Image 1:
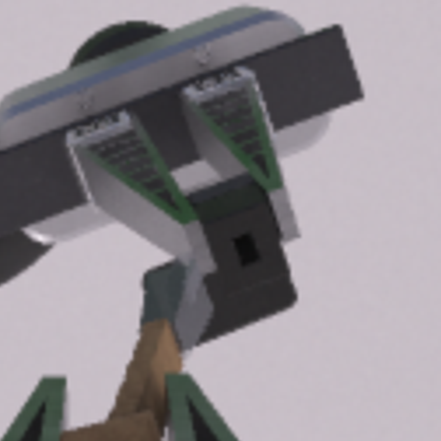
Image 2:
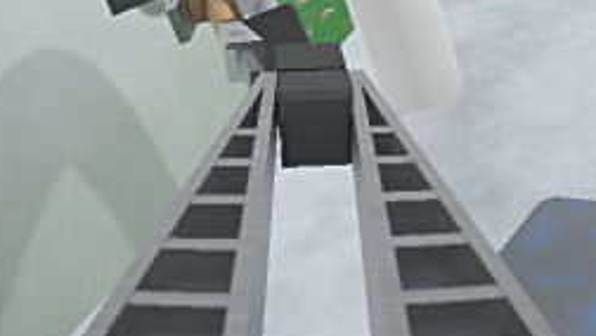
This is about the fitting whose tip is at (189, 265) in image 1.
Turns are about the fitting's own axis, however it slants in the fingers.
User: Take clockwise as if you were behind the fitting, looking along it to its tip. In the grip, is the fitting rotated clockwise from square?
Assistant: No

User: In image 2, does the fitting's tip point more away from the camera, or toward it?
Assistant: Toward
